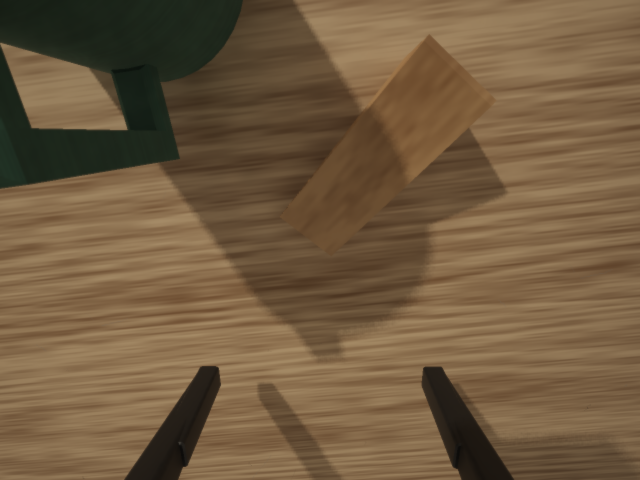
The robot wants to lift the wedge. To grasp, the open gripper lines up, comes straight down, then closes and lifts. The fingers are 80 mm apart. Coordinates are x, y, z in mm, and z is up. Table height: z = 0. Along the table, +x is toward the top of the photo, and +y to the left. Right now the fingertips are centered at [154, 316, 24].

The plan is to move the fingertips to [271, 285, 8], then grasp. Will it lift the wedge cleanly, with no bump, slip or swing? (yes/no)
no
